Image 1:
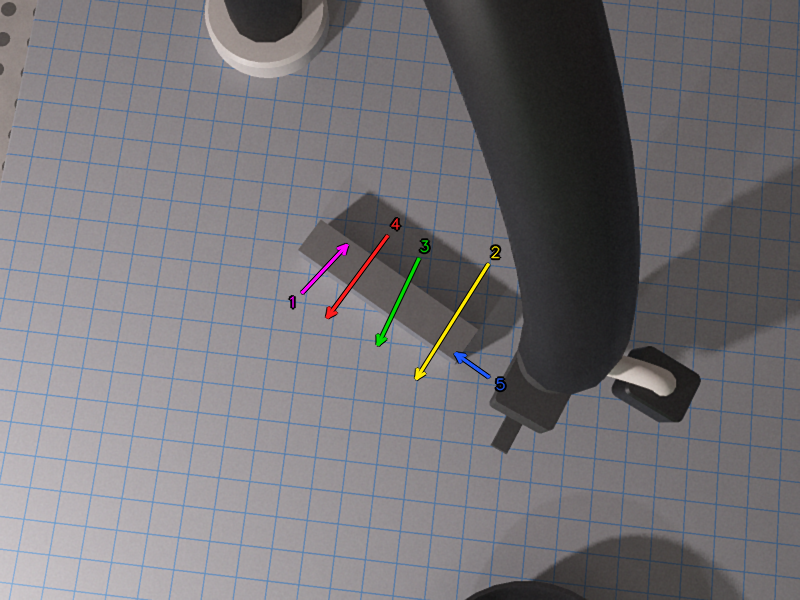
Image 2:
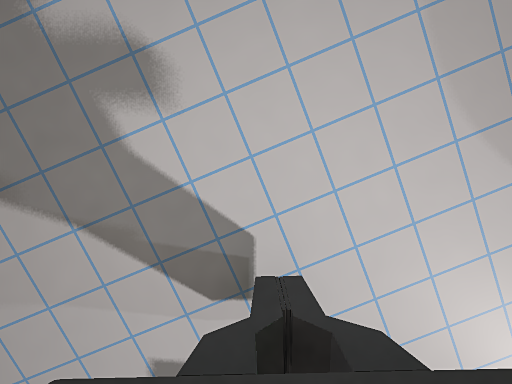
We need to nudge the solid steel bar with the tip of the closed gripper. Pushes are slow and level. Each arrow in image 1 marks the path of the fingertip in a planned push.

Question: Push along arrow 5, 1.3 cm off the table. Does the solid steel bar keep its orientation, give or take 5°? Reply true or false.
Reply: true
